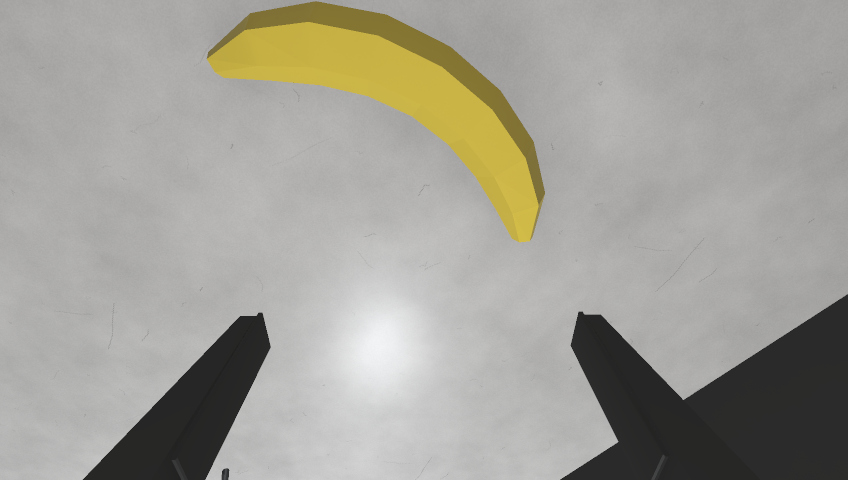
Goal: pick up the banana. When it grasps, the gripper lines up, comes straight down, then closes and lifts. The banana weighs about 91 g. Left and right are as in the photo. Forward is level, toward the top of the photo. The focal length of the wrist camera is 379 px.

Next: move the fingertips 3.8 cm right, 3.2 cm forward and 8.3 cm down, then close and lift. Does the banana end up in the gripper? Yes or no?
No

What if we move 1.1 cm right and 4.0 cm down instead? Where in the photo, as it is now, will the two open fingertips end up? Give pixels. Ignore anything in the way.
(336, 257) and (565, 256)

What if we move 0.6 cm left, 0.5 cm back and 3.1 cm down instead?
(285, 283) and (523, 282)

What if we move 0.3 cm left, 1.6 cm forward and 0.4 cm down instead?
(249, 273) and (567, 272)

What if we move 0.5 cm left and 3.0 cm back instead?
(267, 405) and (539, 404)
